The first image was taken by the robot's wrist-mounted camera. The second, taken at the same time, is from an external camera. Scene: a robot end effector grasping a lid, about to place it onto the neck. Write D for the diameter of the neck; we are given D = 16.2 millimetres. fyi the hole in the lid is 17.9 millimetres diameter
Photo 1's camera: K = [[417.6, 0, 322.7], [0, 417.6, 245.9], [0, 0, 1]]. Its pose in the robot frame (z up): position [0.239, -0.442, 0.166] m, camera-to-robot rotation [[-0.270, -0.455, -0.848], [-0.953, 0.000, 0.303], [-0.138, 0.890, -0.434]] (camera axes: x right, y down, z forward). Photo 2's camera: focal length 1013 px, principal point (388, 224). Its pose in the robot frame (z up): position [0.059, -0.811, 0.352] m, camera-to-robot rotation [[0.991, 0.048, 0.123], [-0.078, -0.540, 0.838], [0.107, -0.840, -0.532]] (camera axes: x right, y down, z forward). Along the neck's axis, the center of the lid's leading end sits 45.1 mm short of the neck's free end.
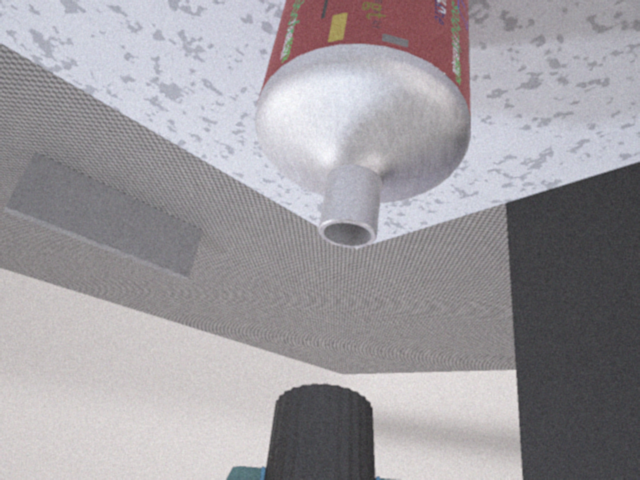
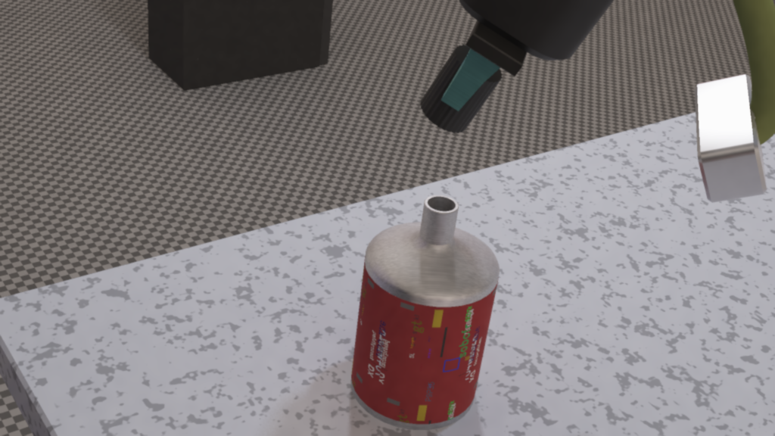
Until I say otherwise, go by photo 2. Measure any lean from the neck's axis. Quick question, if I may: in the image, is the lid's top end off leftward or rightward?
It is off 23° rightward.
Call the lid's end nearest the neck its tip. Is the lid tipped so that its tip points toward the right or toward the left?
Its tip points toward the left.
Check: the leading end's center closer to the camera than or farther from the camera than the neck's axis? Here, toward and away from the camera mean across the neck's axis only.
farther
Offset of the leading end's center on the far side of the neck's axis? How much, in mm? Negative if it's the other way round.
0.8
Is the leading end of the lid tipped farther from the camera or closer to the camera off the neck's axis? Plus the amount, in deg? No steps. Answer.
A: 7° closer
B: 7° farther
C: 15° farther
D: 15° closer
B
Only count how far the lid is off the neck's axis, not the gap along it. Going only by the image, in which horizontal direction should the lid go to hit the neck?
Rightward
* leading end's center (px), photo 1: (323, 409)
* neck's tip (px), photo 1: (347, 234)
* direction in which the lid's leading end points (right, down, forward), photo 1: [0.05, -0.66, 0.75]
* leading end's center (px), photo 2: (443, 114)
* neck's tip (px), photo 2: (441, 203)
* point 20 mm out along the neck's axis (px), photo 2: (447, 166)
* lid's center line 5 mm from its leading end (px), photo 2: (449, 106)
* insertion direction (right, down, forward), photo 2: [-0.11, 0.84, 0.53]
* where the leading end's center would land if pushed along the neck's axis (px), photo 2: (430, 201)
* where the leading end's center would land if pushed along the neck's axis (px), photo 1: (345, 243)
